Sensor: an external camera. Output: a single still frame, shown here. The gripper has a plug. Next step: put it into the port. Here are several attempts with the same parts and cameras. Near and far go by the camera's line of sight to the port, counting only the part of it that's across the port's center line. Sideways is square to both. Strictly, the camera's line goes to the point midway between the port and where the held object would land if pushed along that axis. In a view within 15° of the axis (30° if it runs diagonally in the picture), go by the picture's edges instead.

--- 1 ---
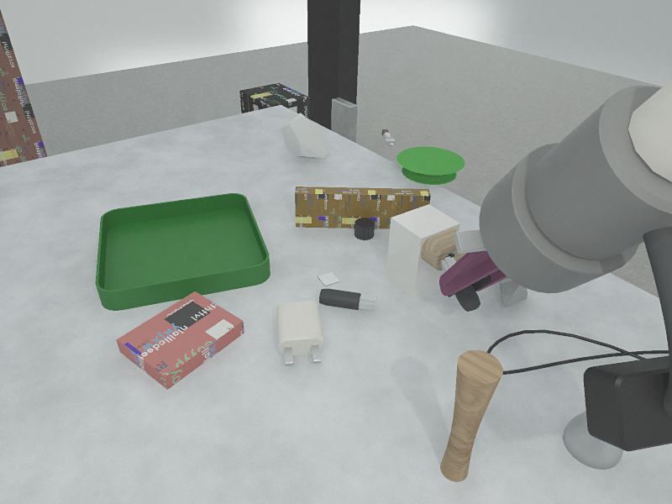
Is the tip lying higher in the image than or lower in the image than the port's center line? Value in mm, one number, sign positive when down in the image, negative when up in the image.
+3.2

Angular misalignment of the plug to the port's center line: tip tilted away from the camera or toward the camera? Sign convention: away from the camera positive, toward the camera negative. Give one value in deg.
+8

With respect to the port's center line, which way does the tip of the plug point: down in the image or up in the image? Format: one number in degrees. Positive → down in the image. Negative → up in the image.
-20

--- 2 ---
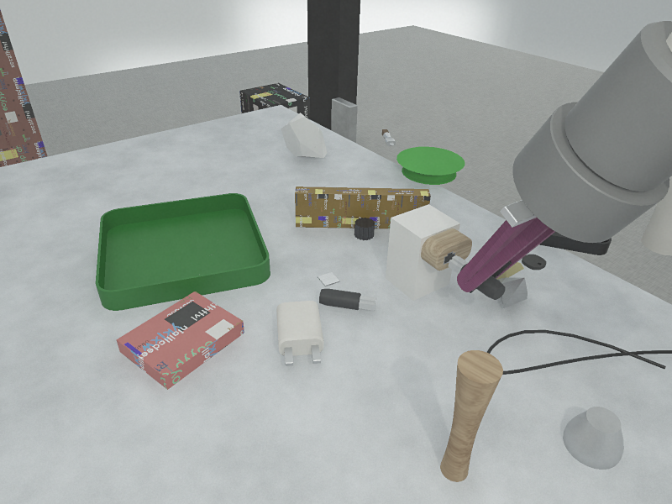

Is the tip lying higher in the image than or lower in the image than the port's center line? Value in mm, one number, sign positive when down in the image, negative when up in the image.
0.0

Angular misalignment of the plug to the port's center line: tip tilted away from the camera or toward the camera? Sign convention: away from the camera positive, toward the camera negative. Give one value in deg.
0

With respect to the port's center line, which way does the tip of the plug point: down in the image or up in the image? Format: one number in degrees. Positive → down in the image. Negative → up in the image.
0

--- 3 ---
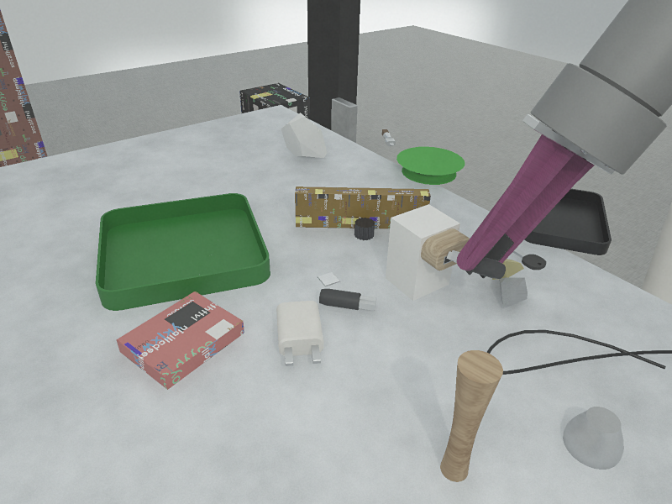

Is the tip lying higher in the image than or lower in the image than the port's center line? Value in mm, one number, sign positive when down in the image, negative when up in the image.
-2.3

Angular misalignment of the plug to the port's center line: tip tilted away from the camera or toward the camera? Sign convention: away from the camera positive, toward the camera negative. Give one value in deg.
+11

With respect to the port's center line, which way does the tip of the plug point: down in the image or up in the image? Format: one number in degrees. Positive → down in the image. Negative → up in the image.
+13

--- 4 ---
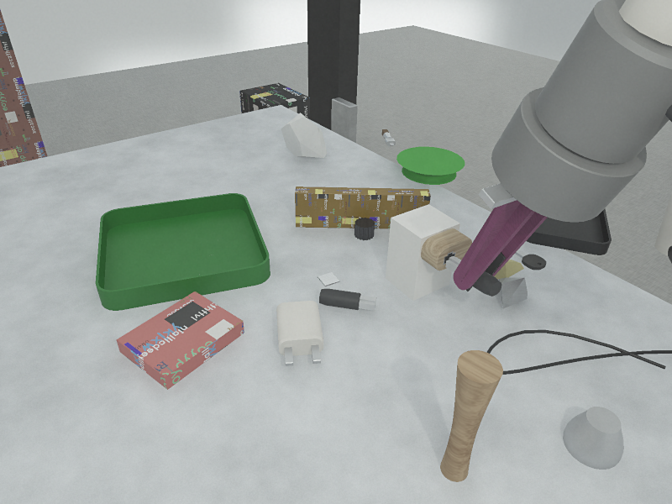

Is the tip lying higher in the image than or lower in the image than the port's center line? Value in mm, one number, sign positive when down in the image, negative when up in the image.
+2.0

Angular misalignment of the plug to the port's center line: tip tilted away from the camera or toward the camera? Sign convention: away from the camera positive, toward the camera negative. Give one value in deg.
+6

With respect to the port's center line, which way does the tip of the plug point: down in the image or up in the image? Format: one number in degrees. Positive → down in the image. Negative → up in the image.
+3

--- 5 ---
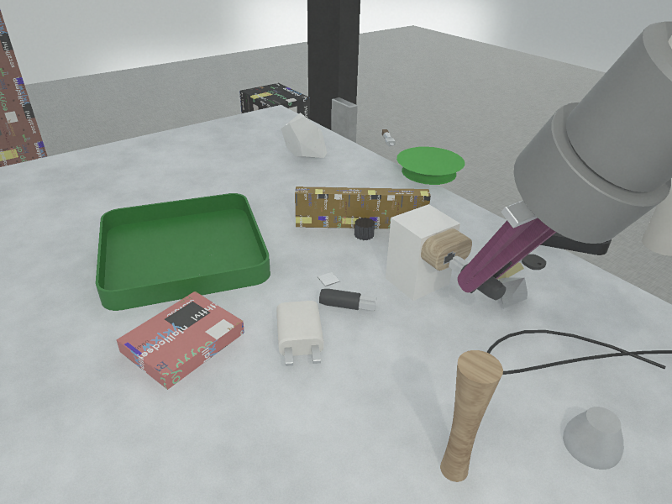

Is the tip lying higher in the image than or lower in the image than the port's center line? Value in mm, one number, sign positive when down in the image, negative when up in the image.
0.0

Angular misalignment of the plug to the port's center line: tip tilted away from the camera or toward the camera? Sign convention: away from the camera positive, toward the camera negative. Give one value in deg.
0

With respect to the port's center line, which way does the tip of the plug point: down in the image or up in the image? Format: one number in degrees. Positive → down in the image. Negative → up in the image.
0
